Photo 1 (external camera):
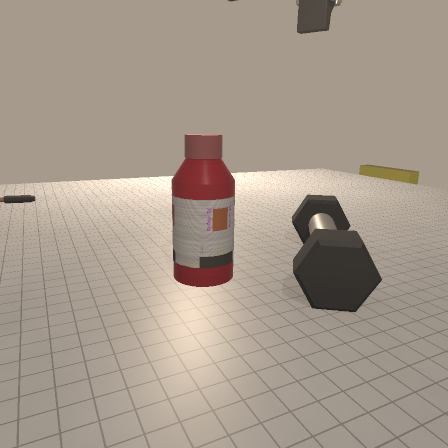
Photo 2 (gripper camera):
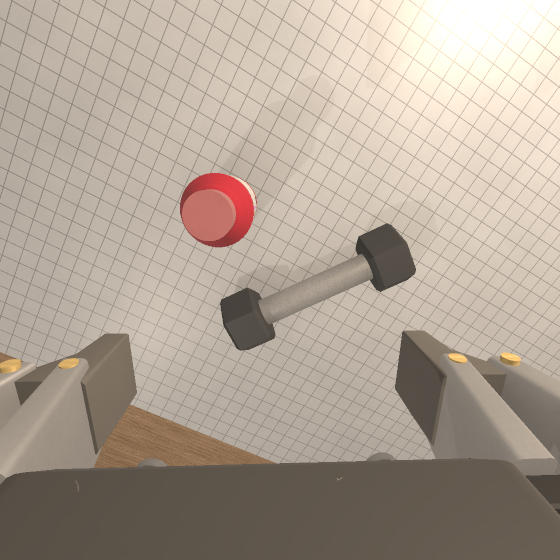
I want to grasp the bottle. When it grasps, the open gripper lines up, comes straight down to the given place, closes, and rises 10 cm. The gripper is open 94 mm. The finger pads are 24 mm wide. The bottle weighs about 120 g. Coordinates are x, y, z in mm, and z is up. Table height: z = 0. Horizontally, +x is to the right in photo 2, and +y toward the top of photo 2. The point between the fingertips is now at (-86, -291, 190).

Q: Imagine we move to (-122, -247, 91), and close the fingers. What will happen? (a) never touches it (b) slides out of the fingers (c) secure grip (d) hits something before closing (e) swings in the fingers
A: c

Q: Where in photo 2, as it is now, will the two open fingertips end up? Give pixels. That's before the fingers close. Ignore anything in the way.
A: (130, 212) and (284, 213)

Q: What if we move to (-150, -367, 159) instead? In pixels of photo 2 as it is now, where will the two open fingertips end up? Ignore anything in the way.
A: (50, 467) and (237, 462)

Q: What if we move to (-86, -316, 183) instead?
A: (148, 412) and (385, 407)
